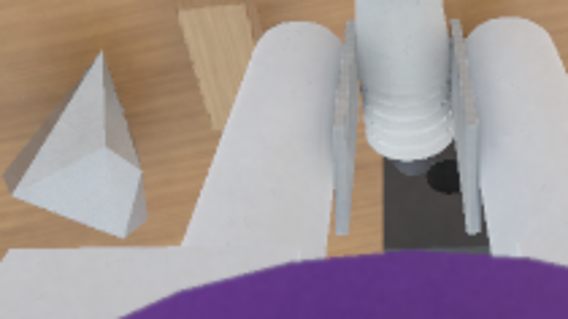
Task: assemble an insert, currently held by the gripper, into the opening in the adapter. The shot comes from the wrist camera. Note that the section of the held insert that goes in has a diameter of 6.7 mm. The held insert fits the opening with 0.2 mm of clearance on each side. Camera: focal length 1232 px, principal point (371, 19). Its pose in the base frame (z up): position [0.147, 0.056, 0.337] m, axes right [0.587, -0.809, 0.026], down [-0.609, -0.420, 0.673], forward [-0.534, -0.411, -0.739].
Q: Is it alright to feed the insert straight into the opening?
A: No. Tilt the insert's tail end 2 deg to the right and 3 deg toward the viewer, pivoting on its tip. Move the insert 5.2 mm to the right and 8.3 mm away from the viewer. Then slide it straight in.
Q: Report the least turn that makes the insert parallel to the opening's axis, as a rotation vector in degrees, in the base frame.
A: [2, -2, -2]
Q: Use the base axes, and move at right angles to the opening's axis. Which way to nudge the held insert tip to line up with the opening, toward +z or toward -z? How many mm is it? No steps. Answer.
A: -z, 8.1 mm
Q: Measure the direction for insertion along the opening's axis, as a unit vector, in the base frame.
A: [-0.78, -0.63, 0.03]
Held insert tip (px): (414, 164)
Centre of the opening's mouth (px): (449, 175)
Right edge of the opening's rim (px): (472, 175)
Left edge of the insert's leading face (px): (397, 164)
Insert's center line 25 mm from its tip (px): (400, 27)
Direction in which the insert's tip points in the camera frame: [0.09, 0.79, 0.61]
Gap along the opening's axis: 11.8 mm
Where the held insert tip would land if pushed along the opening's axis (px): (416, 218)
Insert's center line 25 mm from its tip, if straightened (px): (408, 32)
